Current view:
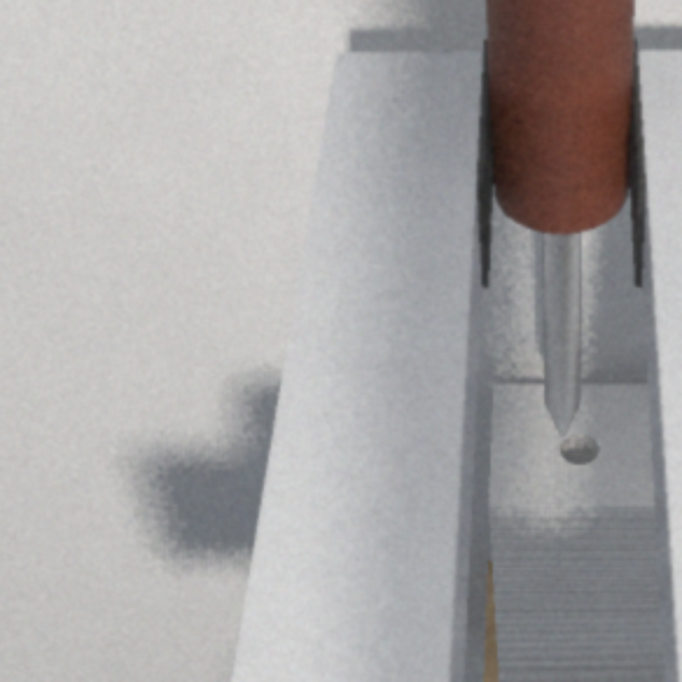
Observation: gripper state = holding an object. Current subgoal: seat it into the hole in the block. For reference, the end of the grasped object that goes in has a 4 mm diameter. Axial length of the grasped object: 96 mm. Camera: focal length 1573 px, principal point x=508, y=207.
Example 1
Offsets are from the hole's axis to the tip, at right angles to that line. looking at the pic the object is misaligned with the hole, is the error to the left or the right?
to the left
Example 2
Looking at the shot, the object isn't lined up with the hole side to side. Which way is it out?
Left
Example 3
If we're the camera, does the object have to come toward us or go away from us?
away from us
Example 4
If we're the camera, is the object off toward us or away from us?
toward us
